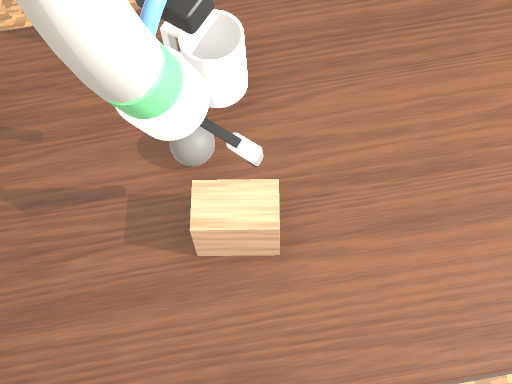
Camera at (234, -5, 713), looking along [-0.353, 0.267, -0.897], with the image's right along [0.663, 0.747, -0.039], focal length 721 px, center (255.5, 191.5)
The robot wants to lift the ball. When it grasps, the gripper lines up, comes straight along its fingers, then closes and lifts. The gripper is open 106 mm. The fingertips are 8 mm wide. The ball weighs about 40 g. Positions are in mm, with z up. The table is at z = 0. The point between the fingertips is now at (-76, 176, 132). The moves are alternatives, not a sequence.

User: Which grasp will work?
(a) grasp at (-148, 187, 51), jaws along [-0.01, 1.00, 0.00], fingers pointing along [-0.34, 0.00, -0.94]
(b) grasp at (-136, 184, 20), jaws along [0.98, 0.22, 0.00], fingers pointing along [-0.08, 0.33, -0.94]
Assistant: (b)
